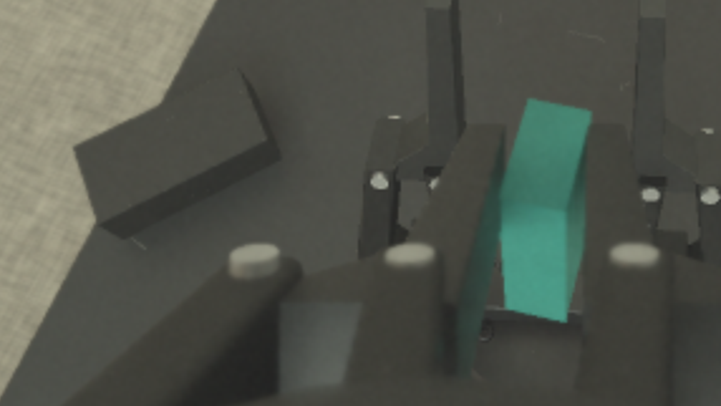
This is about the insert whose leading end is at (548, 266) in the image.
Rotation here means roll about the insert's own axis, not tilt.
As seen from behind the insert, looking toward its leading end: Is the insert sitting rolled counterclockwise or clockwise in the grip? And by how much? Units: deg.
Clockwise, 12.5 degrees
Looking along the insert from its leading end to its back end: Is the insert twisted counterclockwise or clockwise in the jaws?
Counterclockwise
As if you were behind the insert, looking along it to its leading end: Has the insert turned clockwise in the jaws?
Yes
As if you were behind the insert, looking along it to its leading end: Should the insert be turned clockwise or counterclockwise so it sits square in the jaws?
Counterclockwise
